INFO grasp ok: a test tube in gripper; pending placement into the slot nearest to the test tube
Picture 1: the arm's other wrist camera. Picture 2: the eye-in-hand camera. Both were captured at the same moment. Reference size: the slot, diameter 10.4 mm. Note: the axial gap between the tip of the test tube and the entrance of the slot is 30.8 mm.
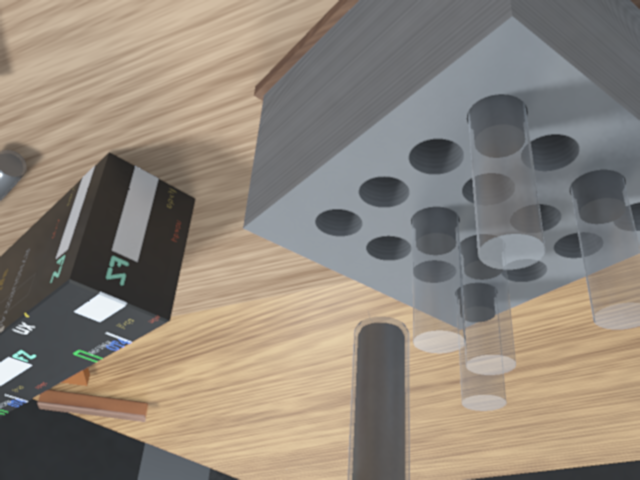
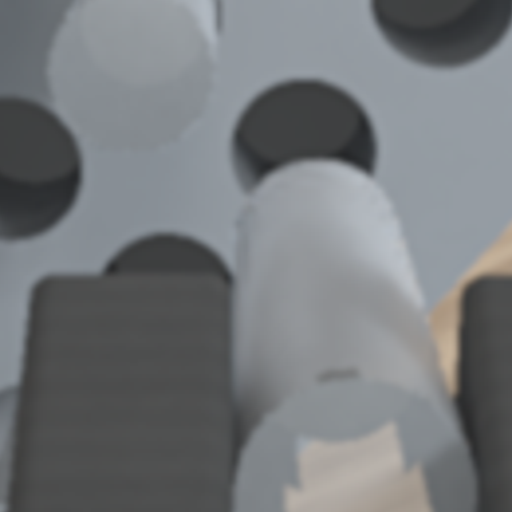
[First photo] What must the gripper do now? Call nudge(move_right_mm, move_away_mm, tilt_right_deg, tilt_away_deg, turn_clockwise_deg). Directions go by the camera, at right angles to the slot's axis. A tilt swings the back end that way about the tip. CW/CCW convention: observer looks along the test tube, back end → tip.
nudge(0.0, 0.0, 0, 0, 0)
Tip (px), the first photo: [381, 328]
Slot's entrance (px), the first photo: [384, 192]
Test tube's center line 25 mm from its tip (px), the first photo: [378, 469]
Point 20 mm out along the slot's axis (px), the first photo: [382, 276]
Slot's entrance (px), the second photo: [303, 151]
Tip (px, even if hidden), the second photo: [316, 239]
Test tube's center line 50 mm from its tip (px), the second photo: [353, 482]
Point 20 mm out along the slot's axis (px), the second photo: [311, 204]
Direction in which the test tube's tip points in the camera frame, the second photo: [0.00, -0.21, 0.98]
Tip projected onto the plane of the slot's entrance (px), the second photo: [303, 151]
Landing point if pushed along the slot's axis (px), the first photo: [384, 192]

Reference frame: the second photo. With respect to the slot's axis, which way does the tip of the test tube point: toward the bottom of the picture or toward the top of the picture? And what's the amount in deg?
0.0°
